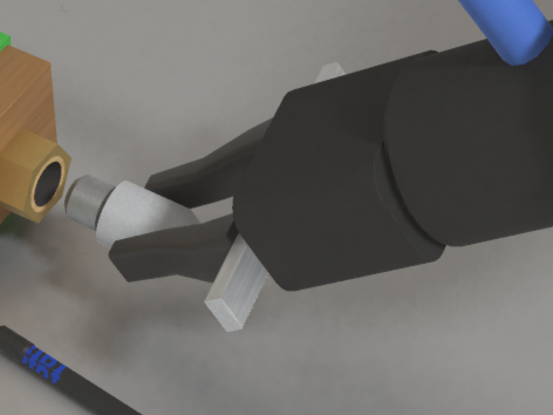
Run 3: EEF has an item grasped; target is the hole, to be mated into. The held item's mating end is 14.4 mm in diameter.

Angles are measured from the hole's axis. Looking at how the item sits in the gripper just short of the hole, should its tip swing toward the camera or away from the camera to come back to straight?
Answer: Its tip should swing 5° away from the camera.
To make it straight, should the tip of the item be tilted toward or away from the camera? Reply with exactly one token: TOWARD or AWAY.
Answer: AWAY
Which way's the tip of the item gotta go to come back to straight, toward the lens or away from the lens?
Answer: Away
